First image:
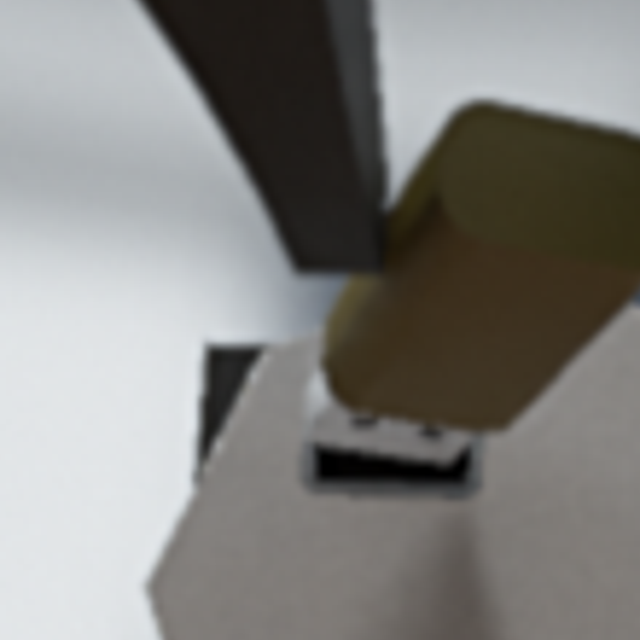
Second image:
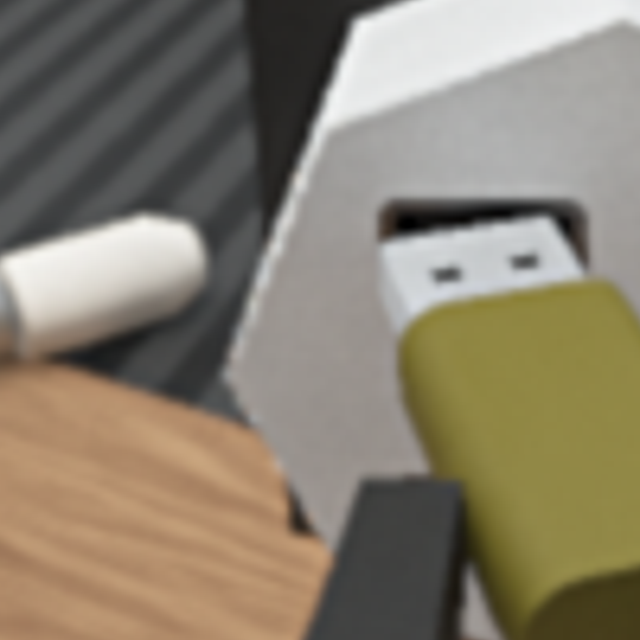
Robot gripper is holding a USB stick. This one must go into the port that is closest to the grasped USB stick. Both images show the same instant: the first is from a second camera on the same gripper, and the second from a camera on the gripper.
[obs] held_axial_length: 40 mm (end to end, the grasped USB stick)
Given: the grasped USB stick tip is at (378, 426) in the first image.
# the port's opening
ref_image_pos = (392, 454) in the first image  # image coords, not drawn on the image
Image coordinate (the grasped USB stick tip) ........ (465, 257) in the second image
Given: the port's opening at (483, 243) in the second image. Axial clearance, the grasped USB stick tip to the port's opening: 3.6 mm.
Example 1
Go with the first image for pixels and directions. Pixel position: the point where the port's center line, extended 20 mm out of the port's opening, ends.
(375, 350)

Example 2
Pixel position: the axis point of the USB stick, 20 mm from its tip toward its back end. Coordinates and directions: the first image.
(456, 324)

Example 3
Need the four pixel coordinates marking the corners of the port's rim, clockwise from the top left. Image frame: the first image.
(316, 422), (471, 427), (469, 486), (313, 481)

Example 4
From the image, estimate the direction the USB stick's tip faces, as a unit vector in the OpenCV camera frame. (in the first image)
[-0.32, 0.20, 0.93]

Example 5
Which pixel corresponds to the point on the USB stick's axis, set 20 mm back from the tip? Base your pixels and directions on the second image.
(550, 416)

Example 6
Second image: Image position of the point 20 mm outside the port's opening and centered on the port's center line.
(459, 405)

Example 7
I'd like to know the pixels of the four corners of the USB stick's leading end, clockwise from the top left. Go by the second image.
(377, 241), (549, 215), (550, 271), (381, 299)

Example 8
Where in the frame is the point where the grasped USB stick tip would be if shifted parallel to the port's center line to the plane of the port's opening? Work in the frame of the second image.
(470, 231)

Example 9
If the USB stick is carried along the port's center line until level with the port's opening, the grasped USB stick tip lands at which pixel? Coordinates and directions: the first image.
(381, 443)

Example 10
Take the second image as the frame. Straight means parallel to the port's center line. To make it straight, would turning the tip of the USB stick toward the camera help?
Yes

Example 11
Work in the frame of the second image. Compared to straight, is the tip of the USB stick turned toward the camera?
No

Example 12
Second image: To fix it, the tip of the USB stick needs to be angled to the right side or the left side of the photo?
It needs to be angled to the right side.

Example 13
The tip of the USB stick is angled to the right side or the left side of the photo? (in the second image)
It is angled to the left side.

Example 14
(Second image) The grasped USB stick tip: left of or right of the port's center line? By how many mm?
1.1 mm left

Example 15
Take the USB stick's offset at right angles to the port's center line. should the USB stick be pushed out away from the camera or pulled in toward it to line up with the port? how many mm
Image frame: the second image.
pushed out away from the camera, 0.8 mm

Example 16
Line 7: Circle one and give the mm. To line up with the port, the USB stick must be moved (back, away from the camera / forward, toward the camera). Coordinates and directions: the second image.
Back, away from the camera, 0.8 mm

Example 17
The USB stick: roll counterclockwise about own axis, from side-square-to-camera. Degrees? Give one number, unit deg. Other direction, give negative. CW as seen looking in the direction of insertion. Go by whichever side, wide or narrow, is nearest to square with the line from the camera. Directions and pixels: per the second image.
-22
